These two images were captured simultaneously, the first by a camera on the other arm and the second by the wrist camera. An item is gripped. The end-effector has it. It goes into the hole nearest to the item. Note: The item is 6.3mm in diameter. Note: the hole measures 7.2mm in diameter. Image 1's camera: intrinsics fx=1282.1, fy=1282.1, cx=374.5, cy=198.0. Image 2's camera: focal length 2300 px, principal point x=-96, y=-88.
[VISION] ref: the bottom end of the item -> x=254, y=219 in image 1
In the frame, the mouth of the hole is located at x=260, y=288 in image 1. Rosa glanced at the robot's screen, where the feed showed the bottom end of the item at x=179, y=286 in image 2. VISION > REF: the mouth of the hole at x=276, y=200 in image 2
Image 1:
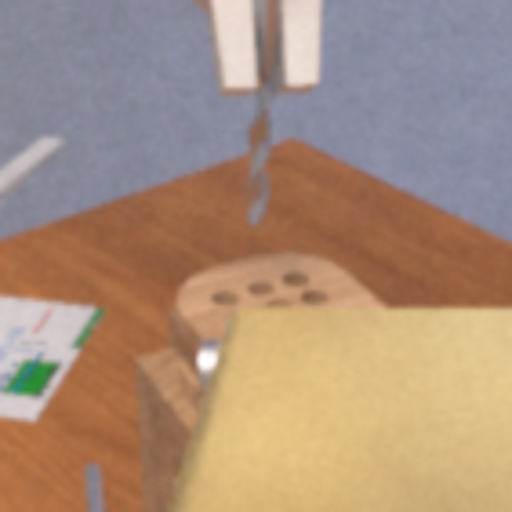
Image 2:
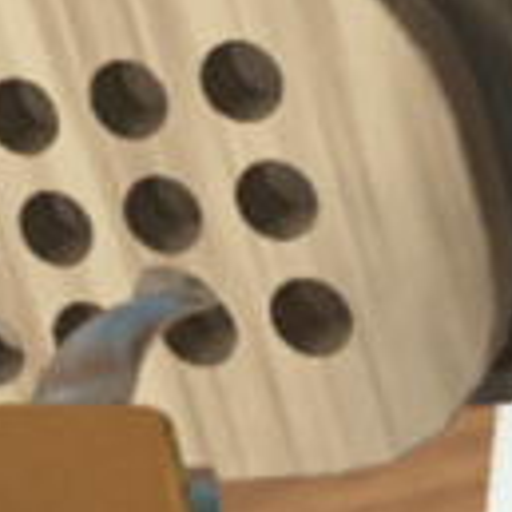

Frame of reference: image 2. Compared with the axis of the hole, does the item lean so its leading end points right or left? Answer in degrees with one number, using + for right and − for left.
+3
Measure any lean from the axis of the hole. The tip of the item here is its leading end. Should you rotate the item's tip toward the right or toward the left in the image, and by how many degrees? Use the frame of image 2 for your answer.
Toward the left, 3°
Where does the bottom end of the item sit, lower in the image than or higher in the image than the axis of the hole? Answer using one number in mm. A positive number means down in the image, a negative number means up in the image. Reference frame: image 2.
-1.6
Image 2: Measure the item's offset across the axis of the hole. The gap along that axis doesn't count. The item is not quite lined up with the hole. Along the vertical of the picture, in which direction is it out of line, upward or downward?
Upward
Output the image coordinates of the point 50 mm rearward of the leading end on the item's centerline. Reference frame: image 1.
x=267, y=35
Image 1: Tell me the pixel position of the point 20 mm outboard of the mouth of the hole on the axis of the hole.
x=260, y=221
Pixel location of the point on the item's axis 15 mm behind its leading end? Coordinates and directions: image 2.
x=86, y=384
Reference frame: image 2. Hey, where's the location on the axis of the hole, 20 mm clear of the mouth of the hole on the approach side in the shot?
x=186, y=302
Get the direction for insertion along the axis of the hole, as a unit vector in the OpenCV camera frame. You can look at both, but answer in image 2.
[0.47, -0.27, 0.84]
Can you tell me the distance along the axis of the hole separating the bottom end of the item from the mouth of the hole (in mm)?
20.8 mm
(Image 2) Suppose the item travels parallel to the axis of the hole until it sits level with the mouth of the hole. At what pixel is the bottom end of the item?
x=274, y=181
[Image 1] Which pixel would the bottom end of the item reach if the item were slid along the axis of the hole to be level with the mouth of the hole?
x=254, y=289
